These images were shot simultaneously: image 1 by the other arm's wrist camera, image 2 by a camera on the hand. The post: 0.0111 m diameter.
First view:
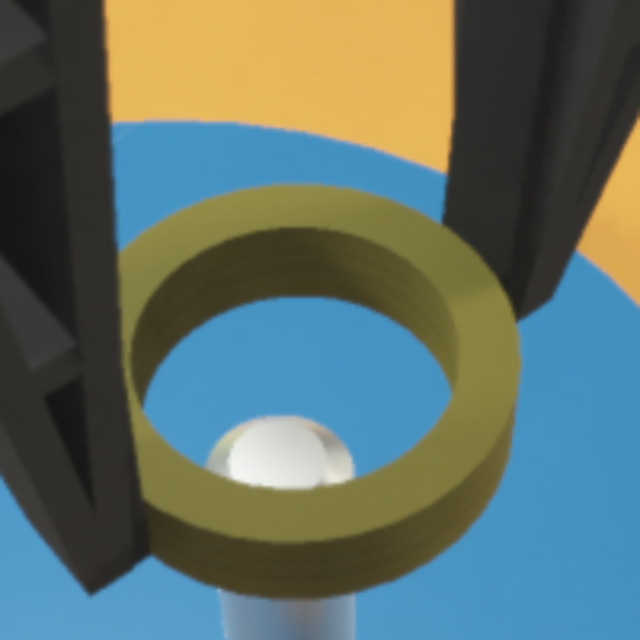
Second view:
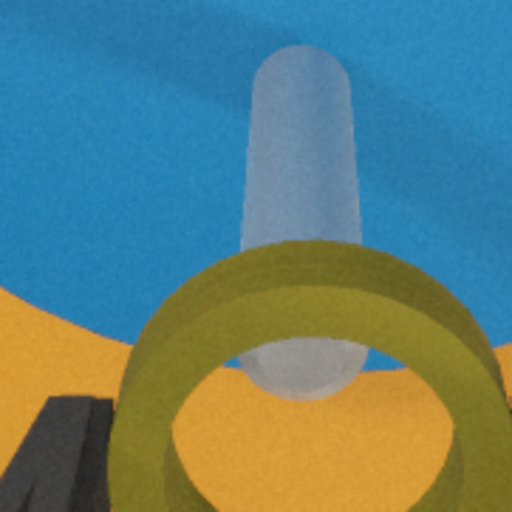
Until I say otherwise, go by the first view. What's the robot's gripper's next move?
It's lined up and straight, so guide it straight on.
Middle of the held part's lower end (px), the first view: (298, 418)
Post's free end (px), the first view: (278, 460)
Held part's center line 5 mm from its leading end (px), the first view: (296, 373)
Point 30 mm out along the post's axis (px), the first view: (256, 166)
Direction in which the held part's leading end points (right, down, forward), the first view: [-0.01, 0.51, 0.86]
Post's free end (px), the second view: (301, 352)
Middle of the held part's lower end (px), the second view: (312, 417)
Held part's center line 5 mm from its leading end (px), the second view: (312, 455)
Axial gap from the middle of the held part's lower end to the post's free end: 6.4 mm
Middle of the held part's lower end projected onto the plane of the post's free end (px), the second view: (311, 372)
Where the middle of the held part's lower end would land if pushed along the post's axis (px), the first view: (301, 470)
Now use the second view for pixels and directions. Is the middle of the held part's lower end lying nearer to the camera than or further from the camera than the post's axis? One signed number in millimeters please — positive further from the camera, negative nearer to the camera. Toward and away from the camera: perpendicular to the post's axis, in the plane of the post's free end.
1.8
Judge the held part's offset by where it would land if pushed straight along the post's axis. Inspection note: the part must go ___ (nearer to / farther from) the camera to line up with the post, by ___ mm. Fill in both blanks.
Nearer to, 1.8 mm
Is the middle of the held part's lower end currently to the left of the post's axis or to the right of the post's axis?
Right
